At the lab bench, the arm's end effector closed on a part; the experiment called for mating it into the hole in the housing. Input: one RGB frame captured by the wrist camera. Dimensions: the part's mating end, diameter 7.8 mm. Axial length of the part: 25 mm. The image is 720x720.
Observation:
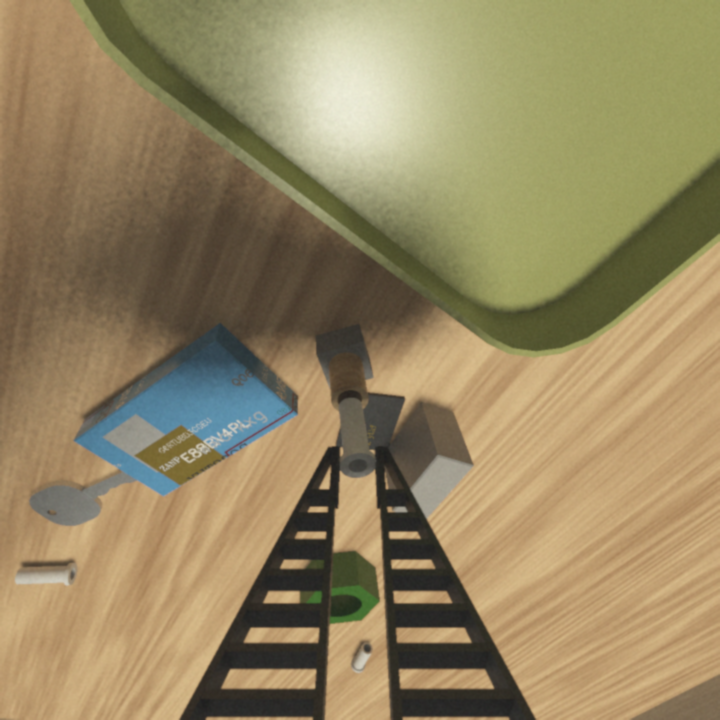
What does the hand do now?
It's lined up and straight, so slide it straight in.

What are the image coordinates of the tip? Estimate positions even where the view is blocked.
[350, 406]

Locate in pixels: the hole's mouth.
[349, 399]

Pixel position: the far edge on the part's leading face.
[351, 415]

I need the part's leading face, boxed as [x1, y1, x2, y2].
[338, 397, 362, 415]

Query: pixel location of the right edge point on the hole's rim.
[362, 398]

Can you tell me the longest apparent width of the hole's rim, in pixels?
25

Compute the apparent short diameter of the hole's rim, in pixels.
19

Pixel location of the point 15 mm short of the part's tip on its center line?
[354, 439]

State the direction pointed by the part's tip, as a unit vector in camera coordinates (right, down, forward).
[-0.10, -0.59, 0.80]

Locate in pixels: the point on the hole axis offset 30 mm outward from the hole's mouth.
[358, 468]

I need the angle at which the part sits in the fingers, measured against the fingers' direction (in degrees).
8

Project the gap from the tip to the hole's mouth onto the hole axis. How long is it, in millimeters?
3.8 mm

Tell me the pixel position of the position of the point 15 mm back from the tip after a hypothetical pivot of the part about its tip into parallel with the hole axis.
[354, 439]

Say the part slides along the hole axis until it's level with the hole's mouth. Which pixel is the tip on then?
[349, 399]
